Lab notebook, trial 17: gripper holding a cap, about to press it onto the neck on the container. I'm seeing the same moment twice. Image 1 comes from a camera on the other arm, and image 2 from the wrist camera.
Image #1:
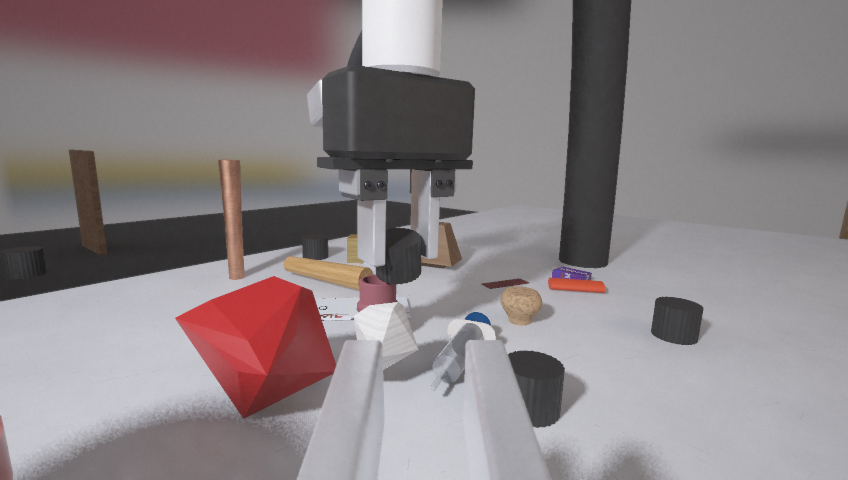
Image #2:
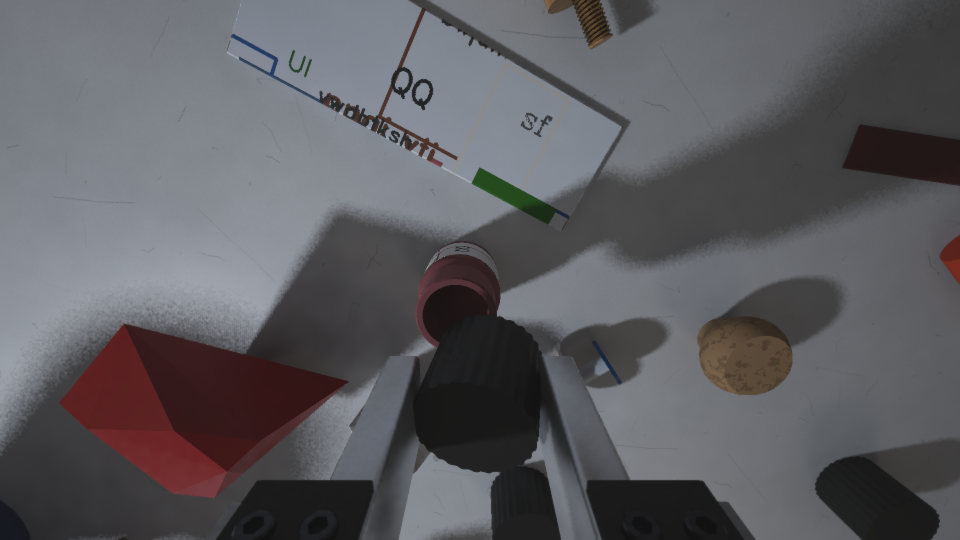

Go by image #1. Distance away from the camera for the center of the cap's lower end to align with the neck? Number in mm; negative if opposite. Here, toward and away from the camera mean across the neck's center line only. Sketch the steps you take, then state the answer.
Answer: Image #1: leading end at (398, 271), neck at (378, 279)
Image #2: leading end at (490, 357), neck at (456, 316)
Let g be the gap along the axis, d the offset away from image #1's camera, and s the offset to the right in image #1
s ≈ 13.6 mm
In image #1 it looks 4.9 mm out along the axis: 0.96 g + 0.3 d - 0.01 s = 4.9
In image #2 it looks 10.0 mm out along the axis: 0.4 g - 0.86 d + 0.32 s = 10.0
Solving: g = 6.4 mm, d = -3.6 mm
Answer: +3.6
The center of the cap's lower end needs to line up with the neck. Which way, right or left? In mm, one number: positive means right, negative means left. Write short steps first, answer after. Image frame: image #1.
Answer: Leading end at (398, 271), neck at (378, 279)
Gap along the axis ≈ 6.4 mm
Pushed straight on, it lands at (398, 281)
Its miss has a component of 20.6 px right
Scale that way ≈ 1.52 px/mm
Offset = 20.6 / 1.52 = 13.6 mm
Answer: -13.6
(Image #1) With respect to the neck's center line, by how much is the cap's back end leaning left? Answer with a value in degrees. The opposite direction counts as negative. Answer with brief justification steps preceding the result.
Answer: Leading end at (398, 271)
20 mm back along its center line: (397, 244)
If it were straight, that would be at (399, 242)
The difference has a component of 2.0 px left
At about 1.57 px/mm, that's 2.0 / 1.57 = 1.3 mm
Its back end leans asin(1.3 / 20) = 4° that way, so its leading end points right
Answer: +4
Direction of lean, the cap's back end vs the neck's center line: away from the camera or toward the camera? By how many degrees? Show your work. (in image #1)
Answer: If it were straight, the cap would be seen about 74° from end-on
It's seen about 58° from end-on
Its back end leans 74 - 58 = 16° toward the camera, so its leading end points away from the camera
Answer: Toward, 16°
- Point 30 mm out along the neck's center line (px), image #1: (378, 235)
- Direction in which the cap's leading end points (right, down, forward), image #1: [0.02, 0.89, 0.46]
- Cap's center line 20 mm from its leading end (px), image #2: (476, 413)
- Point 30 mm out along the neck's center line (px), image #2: (447, 372)
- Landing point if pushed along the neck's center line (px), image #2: (489, 346)
